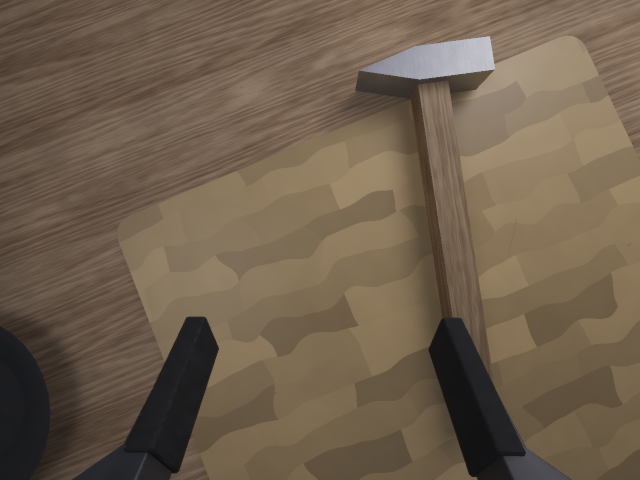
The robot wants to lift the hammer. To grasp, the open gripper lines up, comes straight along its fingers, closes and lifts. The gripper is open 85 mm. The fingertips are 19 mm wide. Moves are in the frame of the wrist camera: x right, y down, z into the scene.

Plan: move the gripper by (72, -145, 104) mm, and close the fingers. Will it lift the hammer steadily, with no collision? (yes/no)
yes

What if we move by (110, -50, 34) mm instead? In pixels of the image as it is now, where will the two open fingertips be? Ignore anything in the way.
(453, 212) and (621, 212)

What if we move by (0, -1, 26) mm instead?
(234, 313) and (411, 314)

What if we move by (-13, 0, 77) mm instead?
(239, 293) and (366, 294)

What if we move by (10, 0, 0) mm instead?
(239, 333) and (459, 334)

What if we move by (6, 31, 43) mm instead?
(256, 364) and (412, 365)

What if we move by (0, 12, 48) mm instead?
(246, 325) and (398, 326)

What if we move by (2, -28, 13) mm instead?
(229, 258) and (425, 258)
